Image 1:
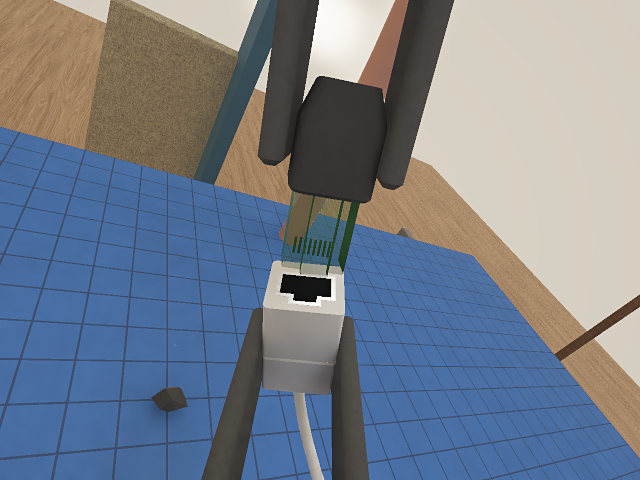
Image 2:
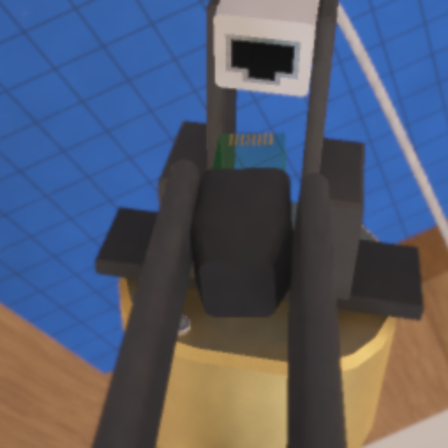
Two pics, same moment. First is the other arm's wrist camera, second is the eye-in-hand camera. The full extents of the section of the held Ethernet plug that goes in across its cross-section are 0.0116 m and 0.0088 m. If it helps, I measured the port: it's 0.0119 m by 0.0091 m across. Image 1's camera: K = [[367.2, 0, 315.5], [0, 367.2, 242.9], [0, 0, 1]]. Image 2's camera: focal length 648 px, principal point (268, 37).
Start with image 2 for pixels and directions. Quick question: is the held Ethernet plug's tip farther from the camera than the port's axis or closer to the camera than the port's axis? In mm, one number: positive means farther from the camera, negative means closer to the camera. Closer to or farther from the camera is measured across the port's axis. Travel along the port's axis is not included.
9.7

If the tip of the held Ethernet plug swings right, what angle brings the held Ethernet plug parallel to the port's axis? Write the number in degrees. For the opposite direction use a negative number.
3

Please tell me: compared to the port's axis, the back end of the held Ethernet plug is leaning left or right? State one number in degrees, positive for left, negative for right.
-3

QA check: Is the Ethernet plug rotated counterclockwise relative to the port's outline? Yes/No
Yes

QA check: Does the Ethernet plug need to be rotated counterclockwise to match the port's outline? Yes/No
No

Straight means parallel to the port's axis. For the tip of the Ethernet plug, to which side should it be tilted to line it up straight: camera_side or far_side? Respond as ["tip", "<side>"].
["tip", "camera_side"]

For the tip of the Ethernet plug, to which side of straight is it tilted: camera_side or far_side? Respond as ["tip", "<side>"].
["tip", "far_side"]

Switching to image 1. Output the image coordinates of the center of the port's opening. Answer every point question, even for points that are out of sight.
(306, 285)

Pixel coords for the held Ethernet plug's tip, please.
(311, 264)

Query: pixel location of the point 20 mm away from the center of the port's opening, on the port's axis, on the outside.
(313, 211)

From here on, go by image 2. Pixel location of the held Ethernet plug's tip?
(252, 147)

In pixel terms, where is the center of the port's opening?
(262, 56)

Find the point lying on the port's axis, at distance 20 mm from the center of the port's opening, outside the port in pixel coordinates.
(244, 134)

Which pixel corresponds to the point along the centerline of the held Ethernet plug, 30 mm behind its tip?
(239, 274)

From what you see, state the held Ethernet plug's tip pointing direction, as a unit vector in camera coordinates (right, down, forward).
[0.04, -0.43, 0.90]

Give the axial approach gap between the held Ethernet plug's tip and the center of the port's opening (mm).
13.8 mm

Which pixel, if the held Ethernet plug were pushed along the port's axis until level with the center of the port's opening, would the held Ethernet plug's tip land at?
(263, 96)

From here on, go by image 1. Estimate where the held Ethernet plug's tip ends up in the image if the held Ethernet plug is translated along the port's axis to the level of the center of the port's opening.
(305, 315)
